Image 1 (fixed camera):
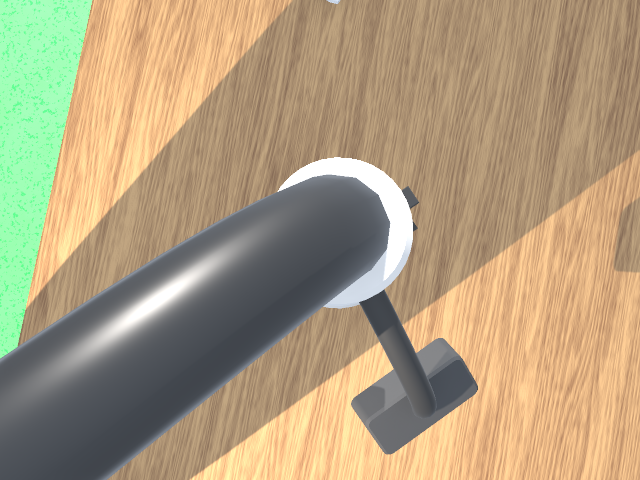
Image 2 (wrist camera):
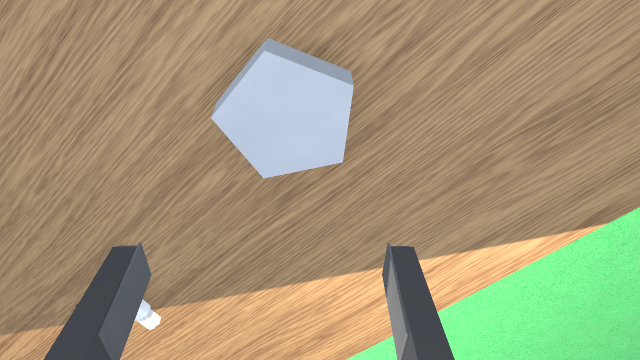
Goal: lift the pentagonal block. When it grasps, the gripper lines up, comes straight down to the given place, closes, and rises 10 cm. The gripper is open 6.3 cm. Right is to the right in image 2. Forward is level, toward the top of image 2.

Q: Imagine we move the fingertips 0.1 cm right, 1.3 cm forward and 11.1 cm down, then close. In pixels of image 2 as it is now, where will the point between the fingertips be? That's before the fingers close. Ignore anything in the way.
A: [284, 56]

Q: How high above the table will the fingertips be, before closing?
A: 2.0 cm

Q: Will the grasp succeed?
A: No

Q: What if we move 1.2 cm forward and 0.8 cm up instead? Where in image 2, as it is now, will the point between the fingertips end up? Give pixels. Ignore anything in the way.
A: [260, 248]

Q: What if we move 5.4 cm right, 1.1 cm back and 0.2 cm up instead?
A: [461, 287]

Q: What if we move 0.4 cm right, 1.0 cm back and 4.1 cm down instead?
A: [290, 191]

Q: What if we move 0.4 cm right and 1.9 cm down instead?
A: [283, 211]

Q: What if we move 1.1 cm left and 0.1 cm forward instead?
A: [224, 257]

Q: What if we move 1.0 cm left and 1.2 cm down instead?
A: [233, 228]

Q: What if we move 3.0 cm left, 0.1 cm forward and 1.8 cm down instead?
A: [171, 213]

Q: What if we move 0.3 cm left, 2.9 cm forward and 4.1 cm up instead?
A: [211, 336]
